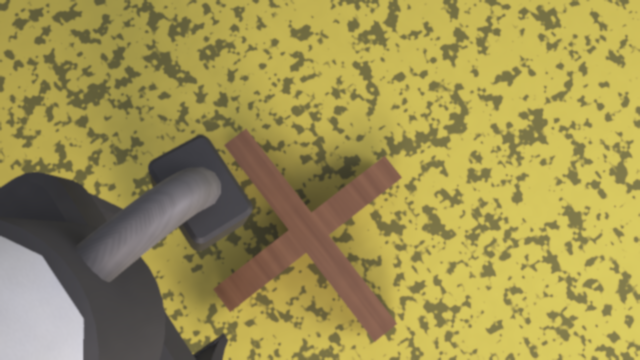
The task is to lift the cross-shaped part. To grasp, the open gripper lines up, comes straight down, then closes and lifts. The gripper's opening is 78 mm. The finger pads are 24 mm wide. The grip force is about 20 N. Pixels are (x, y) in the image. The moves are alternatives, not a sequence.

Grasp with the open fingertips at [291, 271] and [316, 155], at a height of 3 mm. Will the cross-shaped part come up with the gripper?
No.

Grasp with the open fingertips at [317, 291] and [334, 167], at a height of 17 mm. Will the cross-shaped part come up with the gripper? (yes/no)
yes

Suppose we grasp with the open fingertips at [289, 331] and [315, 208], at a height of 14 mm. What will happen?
A finger hits the cross-shaped part on the way in.
